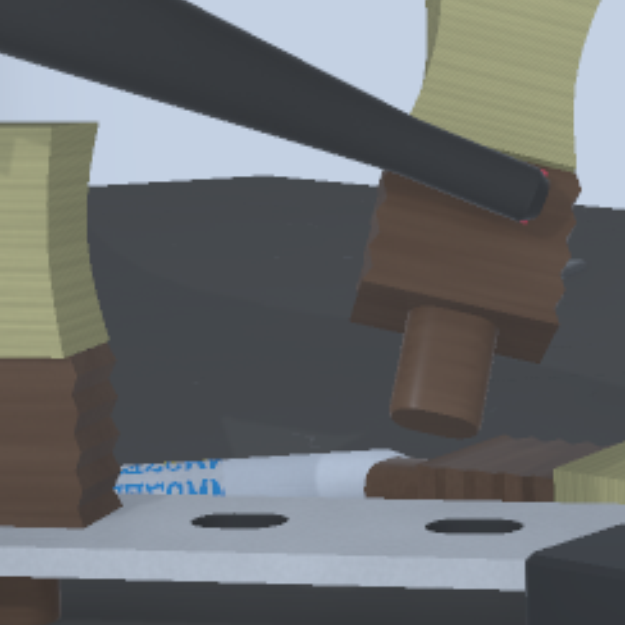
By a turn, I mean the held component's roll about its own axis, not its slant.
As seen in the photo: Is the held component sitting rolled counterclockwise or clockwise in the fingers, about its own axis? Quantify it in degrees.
7° counterclockwise

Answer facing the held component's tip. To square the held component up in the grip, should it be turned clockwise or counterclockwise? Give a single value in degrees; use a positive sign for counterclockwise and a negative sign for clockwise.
-7
